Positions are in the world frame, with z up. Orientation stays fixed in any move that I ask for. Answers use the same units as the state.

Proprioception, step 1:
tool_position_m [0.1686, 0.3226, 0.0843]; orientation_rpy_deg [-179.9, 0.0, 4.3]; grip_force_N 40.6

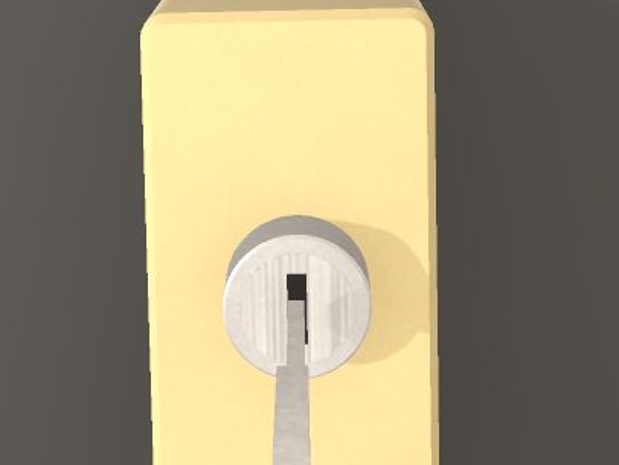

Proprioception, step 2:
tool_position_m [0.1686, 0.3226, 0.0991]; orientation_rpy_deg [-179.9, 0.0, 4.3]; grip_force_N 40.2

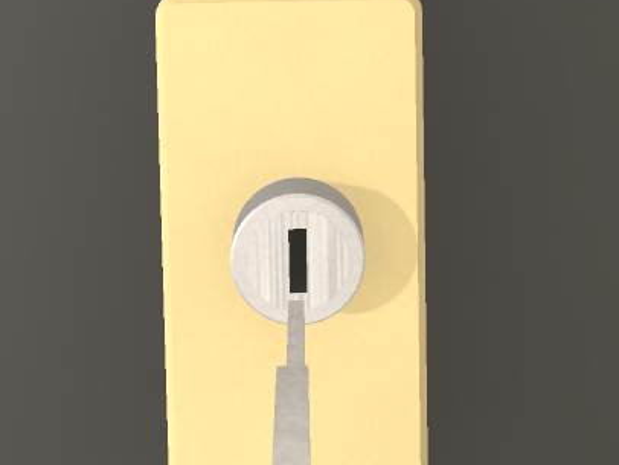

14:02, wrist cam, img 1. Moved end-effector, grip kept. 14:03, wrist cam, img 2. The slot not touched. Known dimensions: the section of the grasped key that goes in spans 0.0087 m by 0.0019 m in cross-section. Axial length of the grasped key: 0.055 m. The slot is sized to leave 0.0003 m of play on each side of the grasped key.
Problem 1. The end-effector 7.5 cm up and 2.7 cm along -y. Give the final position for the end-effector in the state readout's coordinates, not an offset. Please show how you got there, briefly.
Now at [0.1686, 0.3226, 0.0991]
Move by [0.0000, -0.0270, 0.0750]
x: 0.1686 + 0.0000 = 0.1686
y: 0.3226 - 0.0270 = 0.2956
z: 0.0991 + 0.0750 = 0.1741
Answer: [0.1686, 0.2956, 0.1741]
